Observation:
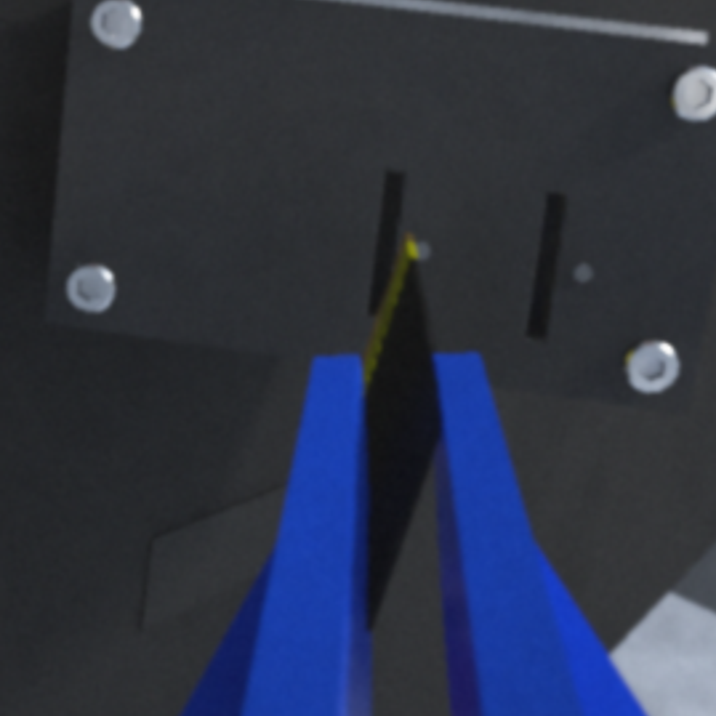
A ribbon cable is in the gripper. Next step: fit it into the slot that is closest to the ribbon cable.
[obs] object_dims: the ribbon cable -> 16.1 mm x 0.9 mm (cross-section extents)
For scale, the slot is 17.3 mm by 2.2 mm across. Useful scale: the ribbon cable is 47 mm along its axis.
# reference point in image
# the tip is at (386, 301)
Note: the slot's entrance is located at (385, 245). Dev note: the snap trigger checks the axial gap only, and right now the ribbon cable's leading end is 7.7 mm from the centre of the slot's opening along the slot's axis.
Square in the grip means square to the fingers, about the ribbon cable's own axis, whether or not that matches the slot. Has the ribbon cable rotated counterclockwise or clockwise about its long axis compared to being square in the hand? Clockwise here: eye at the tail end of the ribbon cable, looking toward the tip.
Clockwise

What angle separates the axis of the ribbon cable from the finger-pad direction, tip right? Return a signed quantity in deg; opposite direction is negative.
-1.3

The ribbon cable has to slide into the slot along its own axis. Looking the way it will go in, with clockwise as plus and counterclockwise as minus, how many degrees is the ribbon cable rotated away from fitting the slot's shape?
+10.6°

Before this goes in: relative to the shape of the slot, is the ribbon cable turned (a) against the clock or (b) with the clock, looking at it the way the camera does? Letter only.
b

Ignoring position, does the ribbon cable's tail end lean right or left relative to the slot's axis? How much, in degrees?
Right, 1.4 degrees

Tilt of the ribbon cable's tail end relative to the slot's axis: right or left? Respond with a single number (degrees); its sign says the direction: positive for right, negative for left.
1.4

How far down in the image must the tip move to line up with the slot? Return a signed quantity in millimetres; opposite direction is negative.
-4.5

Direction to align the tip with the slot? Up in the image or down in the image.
Up

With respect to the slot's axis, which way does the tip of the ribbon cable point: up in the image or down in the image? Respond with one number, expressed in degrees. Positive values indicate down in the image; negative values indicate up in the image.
-1.4

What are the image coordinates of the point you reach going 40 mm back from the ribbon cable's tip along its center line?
(401, 471)

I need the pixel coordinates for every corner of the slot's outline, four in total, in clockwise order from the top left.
(385, 171), (404, 173), (384, 318), (366, 316)

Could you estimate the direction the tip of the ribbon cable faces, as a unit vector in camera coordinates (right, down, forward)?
[0.06, -0.14, 0.99]

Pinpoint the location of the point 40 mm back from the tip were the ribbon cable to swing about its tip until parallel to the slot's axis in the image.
(387, 457)

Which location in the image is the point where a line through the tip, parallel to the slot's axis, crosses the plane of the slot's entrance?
(385, 283)
